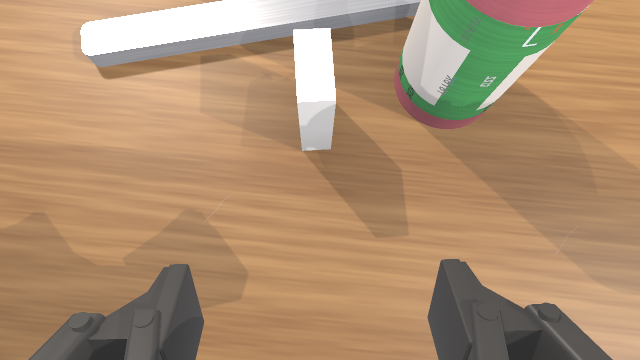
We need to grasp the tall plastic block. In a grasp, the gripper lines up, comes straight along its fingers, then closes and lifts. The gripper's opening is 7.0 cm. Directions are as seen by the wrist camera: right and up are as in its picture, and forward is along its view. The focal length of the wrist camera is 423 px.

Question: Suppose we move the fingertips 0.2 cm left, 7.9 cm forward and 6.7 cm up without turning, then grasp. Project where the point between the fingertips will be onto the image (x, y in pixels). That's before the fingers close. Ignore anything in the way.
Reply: (313, 111)

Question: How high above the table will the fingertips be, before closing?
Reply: 5.1 cm

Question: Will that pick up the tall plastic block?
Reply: Yes

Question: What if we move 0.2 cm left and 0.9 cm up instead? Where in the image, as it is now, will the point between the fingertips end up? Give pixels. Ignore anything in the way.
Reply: (308, 261)

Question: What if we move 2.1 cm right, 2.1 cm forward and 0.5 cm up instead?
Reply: (377, 261)

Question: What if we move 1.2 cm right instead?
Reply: (355, 292)

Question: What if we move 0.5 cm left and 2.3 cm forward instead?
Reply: (301, 274)
